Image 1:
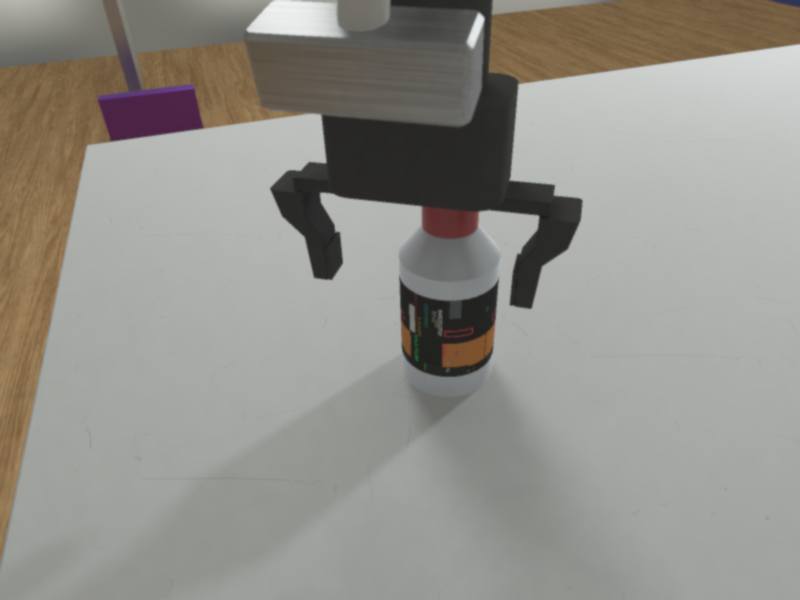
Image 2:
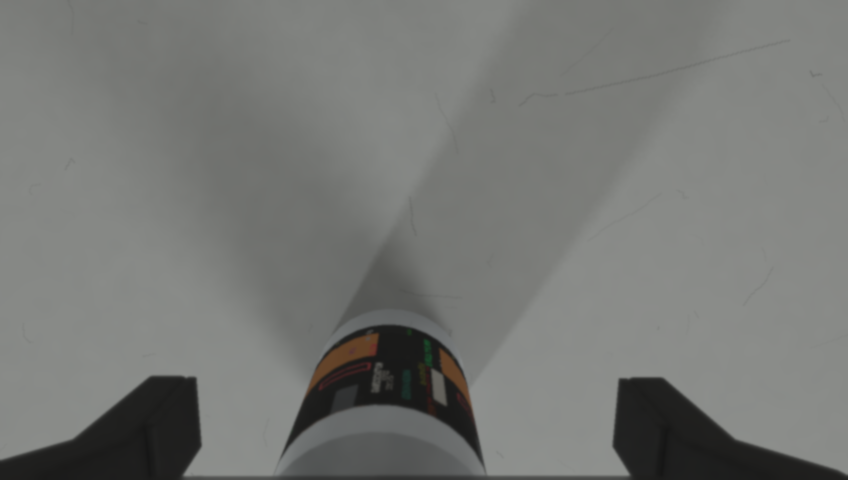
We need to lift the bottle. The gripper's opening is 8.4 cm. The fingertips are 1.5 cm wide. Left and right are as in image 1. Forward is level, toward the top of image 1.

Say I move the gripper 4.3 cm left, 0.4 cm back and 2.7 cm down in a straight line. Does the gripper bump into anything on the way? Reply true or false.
false
